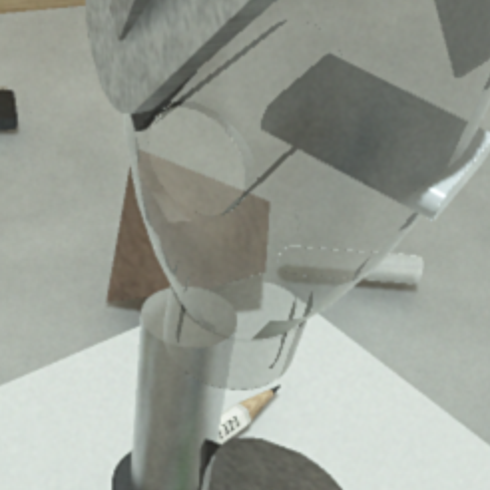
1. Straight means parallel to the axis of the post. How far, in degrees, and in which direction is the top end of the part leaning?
4° to the right
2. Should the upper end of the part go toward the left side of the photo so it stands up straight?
Yes
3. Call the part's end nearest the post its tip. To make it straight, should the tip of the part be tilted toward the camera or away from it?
The tip should be tilted 9° toward the camera.
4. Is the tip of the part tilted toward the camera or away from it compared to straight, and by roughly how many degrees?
Away from the camera, 9°
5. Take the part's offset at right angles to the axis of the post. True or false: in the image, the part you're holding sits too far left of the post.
False
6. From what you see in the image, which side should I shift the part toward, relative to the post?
The left
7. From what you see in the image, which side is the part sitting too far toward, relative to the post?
The right
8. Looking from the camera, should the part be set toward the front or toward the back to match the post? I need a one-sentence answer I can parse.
It should be set toward the back.
